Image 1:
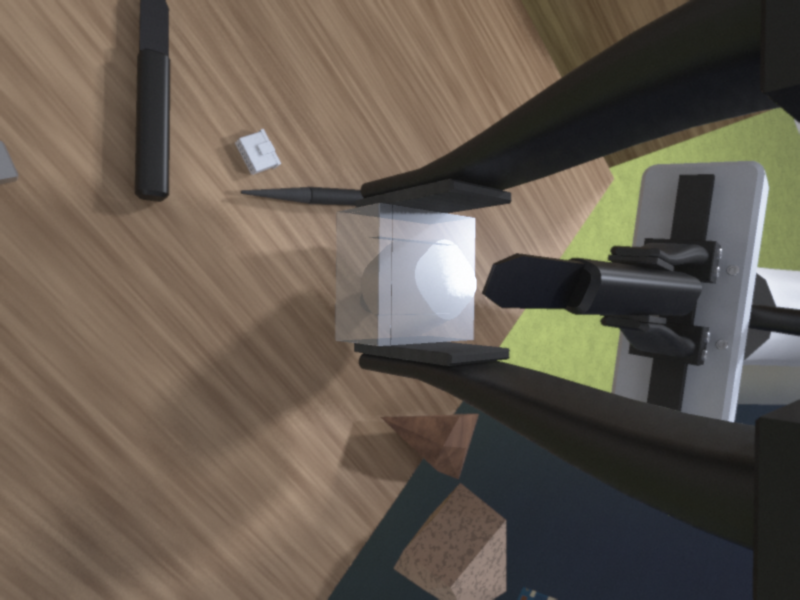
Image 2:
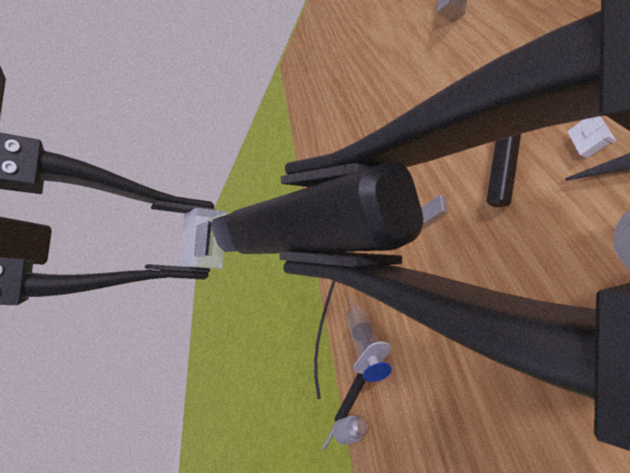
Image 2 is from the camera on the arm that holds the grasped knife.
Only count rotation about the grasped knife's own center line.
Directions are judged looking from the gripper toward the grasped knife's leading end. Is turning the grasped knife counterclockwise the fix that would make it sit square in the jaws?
No

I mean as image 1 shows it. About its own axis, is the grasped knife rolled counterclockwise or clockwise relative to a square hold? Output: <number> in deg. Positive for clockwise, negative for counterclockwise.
19.6

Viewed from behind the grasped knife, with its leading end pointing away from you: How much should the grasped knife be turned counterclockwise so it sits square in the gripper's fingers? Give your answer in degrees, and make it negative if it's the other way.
-19.6
